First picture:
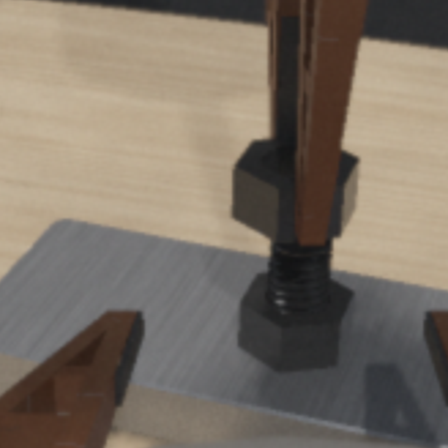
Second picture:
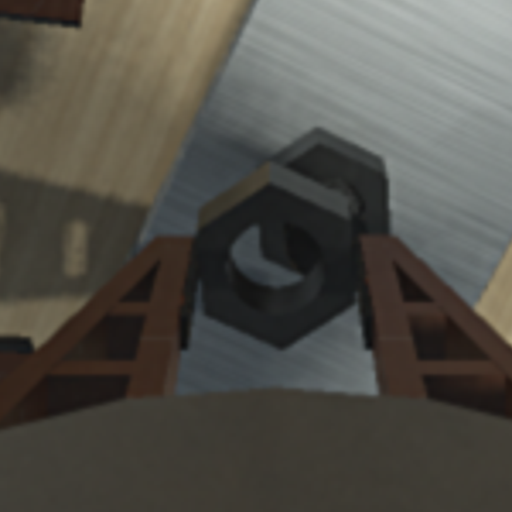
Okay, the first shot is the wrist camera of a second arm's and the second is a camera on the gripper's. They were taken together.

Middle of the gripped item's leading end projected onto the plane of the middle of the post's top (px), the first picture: (291, 257)
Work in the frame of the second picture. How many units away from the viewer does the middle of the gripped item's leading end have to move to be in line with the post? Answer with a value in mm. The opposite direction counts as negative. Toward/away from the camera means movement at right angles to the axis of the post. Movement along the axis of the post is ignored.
3.5
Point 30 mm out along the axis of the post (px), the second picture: (334, 323)
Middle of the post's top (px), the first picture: (301, 237)
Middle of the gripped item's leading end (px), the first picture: (294, 214)
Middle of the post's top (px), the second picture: (326, 244)
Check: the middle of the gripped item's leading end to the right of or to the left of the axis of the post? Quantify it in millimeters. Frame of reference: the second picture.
6.7 mm left
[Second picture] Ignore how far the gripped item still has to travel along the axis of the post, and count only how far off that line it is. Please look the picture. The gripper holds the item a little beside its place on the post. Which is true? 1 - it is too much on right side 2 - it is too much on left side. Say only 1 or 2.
2
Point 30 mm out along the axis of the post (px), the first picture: (311, 83)
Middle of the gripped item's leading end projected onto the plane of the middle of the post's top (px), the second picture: (276, 222)
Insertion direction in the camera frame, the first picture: [-0.05, 0.86, 0.50]
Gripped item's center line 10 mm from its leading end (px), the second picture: (276, 267)
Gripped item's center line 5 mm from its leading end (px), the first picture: (295, 188)
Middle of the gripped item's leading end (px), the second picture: (276, 242)
